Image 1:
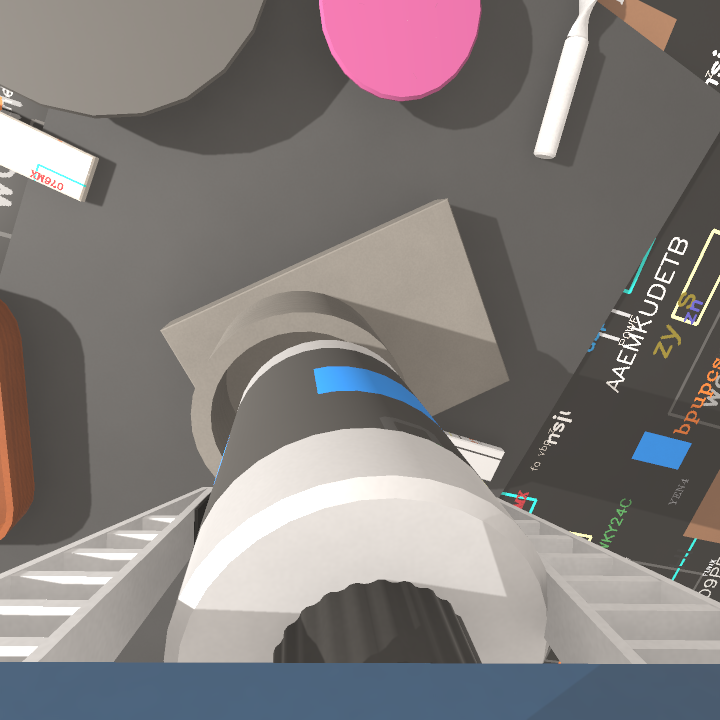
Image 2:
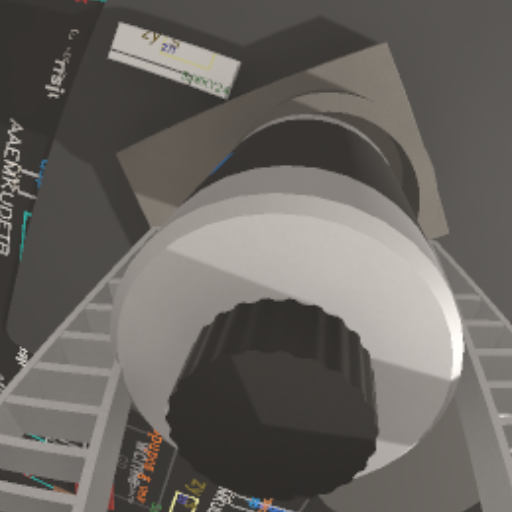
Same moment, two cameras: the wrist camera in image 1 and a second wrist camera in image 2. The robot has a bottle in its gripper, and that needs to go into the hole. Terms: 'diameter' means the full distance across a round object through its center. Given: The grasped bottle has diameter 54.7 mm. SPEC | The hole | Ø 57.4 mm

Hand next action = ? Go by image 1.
Tilt the bottle's tail end 3 degrees farther from the camera, pivoting on its leading end. Move the bottle 6.8 mm left and 1.3 mm closer to the camera. Then guide it straight in.

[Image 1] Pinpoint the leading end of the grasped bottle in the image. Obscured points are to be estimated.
(326, 423)

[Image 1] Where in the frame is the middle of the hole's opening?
(304, 419)

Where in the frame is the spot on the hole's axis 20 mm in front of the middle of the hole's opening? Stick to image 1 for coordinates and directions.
(306, 448)

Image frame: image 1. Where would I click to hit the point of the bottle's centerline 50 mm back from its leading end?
(343, 513)

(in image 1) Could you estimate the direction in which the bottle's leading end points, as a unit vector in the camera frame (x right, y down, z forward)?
[-0.14, -0.25, 0.96]

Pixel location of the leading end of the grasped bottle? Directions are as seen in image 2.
(307, 201)

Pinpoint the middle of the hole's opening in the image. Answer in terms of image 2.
(329, 203)

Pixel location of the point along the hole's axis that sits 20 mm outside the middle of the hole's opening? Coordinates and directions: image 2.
(330, 222)

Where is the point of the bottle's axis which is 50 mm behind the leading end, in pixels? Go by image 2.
(297, 271)

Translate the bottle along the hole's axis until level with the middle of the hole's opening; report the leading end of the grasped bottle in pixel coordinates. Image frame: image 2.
(307, 199)

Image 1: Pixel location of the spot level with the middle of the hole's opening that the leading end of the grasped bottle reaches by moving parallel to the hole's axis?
(325, 419)
